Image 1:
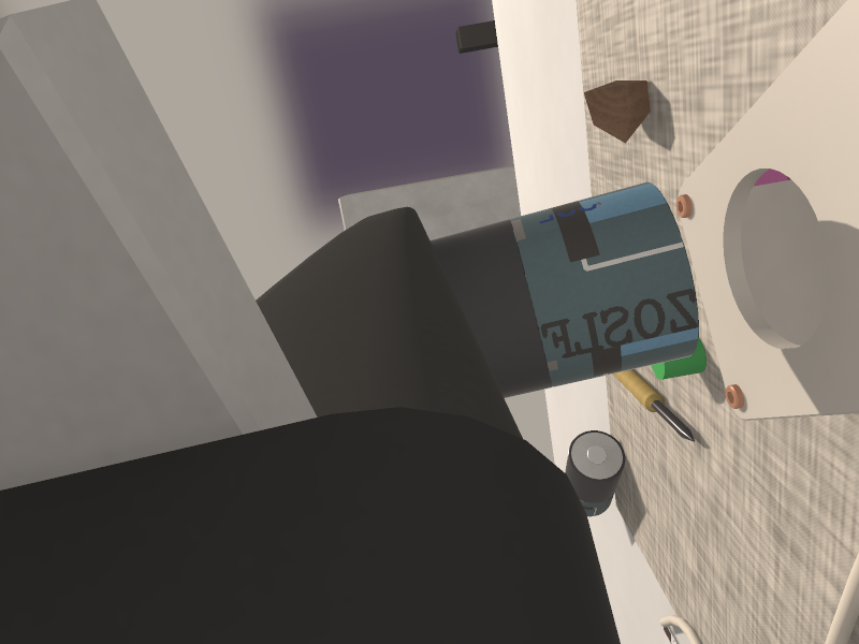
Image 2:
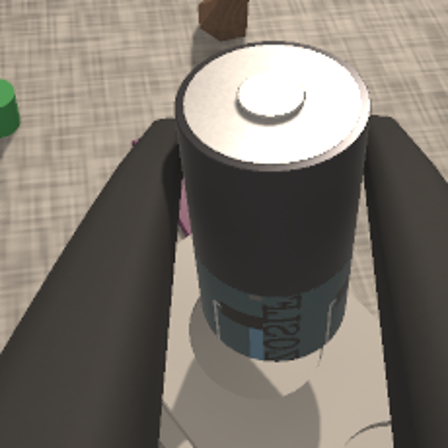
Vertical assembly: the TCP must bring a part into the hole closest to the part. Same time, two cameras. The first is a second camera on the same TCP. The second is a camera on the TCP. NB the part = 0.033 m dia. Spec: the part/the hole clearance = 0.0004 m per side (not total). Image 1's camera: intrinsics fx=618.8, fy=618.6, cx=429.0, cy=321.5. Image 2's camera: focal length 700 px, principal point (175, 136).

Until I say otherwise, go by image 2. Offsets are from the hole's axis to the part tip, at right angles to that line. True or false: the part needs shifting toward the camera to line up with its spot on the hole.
True
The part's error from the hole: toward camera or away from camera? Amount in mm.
Away from camera, 1 mm.
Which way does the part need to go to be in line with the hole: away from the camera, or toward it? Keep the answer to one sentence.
It needs to go toward the camera.
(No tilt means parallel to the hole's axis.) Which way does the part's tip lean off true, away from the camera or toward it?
Toward
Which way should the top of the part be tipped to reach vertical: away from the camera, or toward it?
toward
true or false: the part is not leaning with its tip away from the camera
true
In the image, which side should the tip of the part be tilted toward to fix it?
Left
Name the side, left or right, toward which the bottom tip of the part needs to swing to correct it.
left
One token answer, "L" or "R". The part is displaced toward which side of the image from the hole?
R
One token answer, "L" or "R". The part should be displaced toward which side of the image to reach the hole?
L
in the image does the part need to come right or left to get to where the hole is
left
